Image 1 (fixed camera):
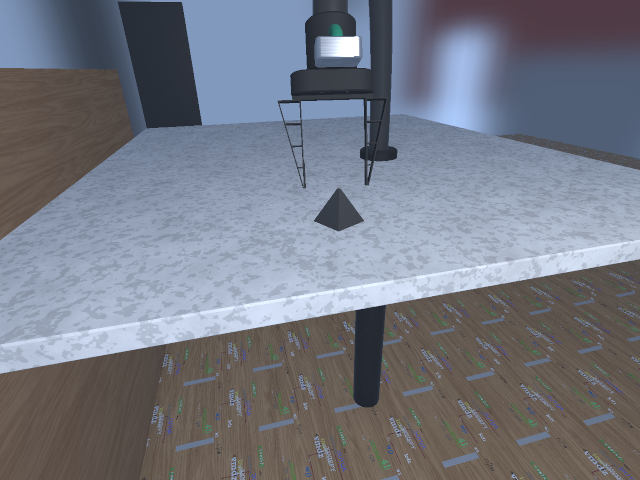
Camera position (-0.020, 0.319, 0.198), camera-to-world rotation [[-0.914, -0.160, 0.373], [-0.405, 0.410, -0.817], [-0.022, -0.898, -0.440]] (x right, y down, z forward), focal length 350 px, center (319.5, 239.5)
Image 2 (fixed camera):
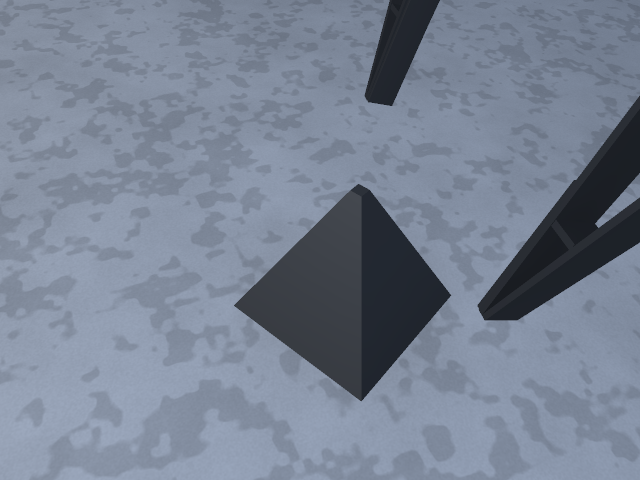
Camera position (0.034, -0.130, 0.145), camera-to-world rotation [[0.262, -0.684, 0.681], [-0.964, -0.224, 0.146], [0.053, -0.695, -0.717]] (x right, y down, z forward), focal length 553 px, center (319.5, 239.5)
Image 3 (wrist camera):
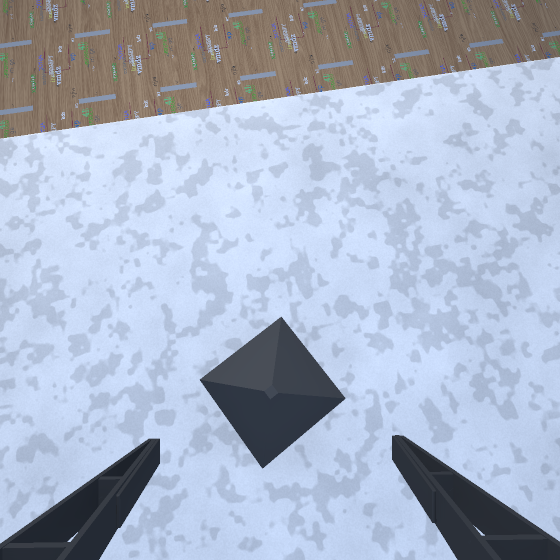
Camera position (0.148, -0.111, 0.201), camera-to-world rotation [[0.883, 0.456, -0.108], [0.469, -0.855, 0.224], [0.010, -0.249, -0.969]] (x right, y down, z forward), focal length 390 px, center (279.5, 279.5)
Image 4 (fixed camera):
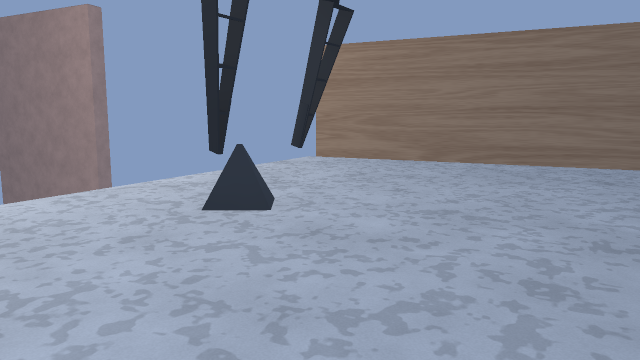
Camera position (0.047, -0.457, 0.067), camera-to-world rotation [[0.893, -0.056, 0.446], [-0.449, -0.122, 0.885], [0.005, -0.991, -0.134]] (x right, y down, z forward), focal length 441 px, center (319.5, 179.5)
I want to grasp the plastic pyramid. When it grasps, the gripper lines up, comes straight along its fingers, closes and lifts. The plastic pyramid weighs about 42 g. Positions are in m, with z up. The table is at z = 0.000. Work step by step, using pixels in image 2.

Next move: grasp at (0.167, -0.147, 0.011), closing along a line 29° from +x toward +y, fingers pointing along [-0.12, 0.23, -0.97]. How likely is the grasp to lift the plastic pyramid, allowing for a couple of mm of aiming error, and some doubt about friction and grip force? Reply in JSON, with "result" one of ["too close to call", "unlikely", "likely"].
Open fingertips: (408, 177) and (511, 371)
Their height above the table: 0.011 m
Way in: clear.
Between the pads: nothing. They close 0.005 m short of it.
Answer: {"result": "unlikely"}
